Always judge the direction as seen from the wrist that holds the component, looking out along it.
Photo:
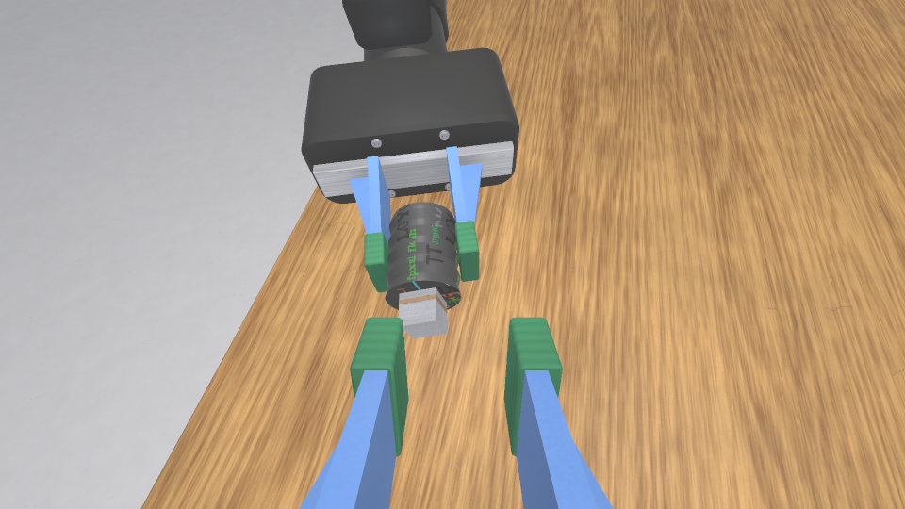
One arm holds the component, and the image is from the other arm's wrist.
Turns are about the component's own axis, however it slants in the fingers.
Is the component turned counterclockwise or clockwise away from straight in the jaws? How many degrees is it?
Clockwise, 13 degrees
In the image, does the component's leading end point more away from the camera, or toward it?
Toward
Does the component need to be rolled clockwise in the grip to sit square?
No
